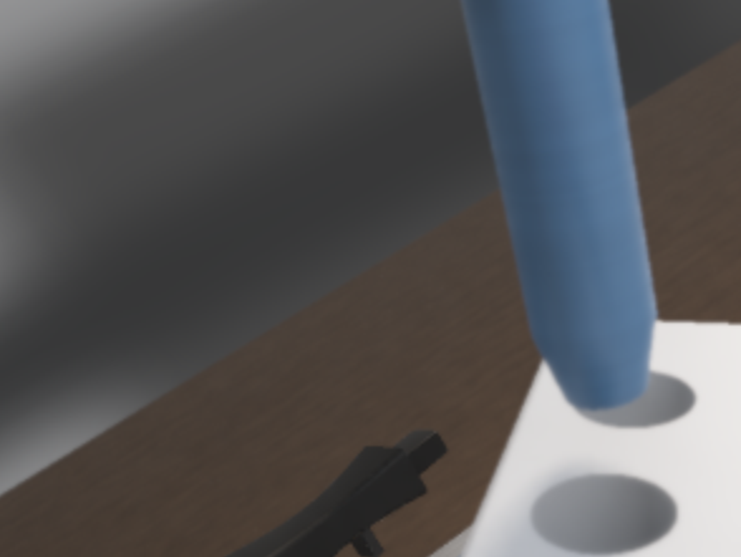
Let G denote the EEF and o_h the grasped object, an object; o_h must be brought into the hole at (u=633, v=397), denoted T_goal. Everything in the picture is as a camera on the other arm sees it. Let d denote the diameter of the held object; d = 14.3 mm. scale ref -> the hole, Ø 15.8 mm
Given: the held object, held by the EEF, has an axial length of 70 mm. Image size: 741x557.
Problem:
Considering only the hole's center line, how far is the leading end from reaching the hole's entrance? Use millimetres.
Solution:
6 mm
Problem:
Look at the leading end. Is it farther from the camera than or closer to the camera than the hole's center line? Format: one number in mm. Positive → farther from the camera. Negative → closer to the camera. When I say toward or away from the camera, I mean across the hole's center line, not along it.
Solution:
-9
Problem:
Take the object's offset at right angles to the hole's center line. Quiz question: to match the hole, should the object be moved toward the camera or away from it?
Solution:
Away from it
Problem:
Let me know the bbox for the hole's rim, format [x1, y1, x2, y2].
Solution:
[570, 369, 696, 428]
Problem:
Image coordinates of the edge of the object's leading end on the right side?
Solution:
(648, 382)
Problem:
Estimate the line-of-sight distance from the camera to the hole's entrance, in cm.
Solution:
15.2 cm
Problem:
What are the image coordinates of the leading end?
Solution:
(605, 389)
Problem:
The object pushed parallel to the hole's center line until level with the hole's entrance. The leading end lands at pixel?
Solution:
(607, 435)
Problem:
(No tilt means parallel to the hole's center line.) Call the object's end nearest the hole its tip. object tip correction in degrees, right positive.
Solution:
-8
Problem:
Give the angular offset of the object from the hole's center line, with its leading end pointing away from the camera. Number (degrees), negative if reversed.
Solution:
0
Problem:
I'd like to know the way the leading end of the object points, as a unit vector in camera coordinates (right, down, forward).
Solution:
[0.16, 0.88, 0.45]
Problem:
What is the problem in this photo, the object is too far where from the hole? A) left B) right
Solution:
A
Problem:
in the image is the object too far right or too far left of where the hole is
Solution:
too far left
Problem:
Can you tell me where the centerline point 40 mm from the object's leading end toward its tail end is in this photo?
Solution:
(542, 41)
